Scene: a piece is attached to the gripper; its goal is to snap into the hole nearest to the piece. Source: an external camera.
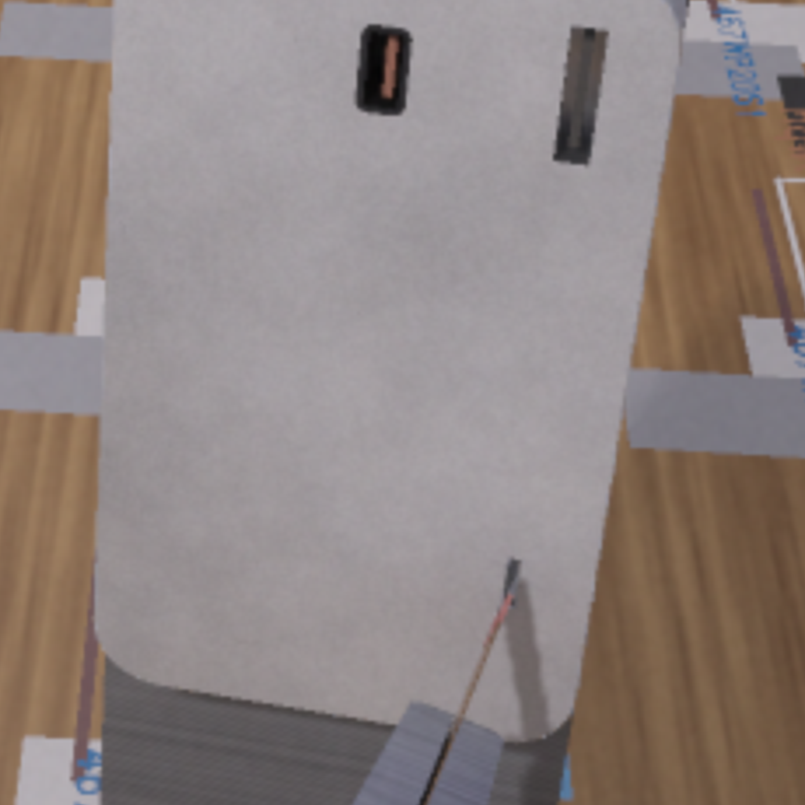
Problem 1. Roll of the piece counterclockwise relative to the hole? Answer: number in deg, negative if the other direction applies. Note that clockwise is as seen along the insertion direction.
-13.8

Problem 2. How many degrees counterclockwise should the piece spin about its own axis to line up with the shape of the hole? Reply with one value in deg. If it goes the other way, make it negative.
13.8

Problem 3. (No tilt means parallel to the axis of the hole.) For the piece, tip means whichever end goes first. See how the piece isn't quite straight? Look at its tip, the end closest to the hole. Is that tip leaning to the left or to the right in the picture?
Right

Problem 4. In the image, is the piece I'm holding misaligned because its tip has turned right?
Yes

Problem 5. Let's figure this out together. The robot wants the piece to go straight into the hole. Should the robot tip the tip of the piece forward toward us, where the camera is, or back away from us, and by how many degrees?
Back away from us, 11.2 degrees.

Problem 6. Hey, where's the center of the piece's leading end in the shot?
(510, 590)

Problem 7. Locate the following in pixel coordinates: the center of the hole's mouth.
(511, 584)

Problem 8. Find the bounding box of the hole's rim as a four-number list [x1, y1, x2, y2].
[502, 559, 520, 608]

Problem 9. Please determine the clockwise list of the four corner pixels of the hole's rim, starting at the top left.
(509, 559), (520, 561), (514, 608), (502, 606)

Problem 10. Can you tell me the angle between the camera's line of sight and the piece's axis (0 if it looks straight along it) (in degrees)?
51.9°

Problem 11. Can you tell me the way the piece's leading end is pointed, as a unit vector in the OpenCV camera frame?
[0.38, -0.65, 0.65]

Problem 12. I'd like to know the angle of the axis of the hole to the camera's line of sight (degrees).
39.9°

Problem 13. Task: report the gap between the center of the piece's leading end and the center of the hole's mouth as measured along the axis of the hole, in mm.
1 mm

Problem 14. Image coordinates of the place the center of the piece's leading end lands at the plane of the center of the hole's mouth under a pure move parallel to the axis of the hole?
(511, 585)
